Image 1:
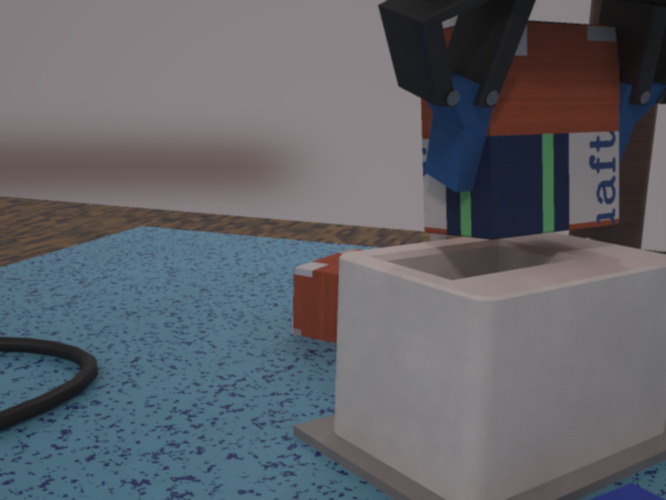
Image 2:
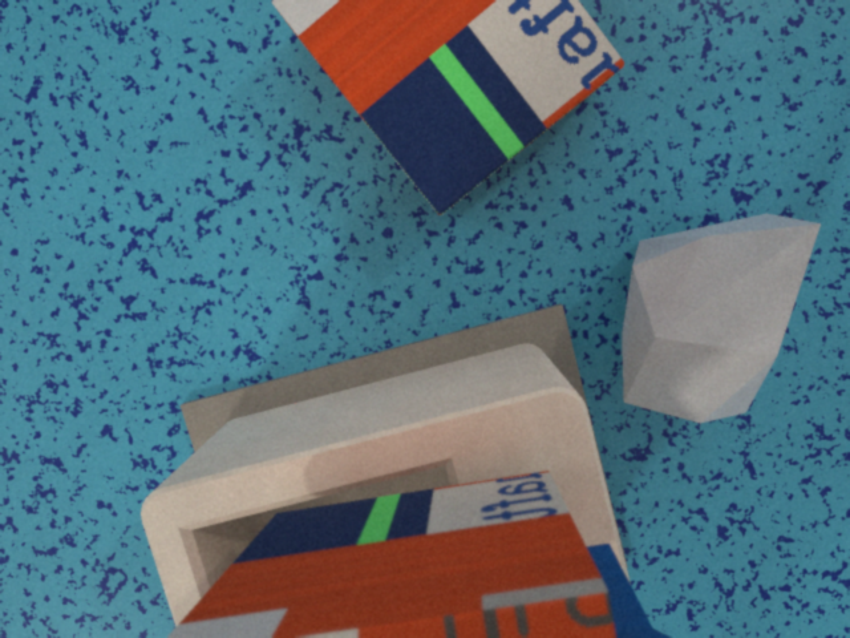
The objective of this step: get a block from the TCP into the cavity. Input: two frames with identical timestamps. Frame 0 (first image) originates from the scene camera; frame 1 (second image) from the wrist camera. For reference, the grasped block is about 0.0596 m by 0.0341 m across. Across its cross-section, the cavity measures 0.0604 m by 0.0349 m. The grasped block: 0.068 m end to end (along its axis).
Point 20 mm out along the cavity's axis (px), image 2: [323, 617]
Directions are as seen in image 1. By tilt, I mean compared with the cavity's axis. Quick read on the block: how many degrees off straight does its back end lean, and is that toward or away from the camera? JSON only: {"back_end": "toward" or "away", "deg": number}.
{"back_end": "away", "deg": 3}
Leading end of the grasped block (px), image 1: [521, 228]
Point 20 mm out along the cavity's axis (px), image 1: [482, 198]
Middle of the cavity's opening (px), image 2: [337, 572]
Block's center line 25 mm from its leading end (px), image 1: [521, 156]
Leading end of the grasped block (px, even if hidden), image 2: [424, 568]
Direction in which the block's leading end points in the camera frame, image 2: [0.05, -0.03, 1.00]
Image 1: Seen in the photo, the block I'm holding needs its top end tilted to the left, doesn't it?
No
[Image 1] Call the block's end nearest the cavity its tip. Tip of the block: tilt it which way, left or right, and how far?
5° to the left
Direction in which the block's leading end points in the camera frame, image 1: [0.04, 0.99, 0.12]
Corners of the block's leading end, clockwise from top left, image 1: [427, 232], [546, 219], [616, 224], [492, 239]
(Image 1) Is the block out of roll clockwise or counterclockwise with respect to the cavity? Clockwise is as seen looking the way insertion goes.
Clockwise
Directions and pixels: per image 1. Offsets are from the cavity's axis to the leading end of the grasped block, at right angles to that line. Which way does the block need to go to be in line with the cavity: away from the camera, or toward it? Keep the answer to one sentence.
It needs to go toward the camera.
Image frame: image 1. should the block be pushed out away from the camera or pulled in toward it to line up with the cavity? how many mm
pulled in toward the camera, 15.4 mm
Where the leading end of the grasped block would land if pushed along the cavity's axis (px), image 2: [425, 552]
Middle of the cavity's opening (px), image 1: [478, 256]
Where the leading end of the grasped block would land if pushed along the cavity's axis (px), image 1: [520, 251]
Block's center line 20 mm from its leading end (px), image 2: [419, 606]
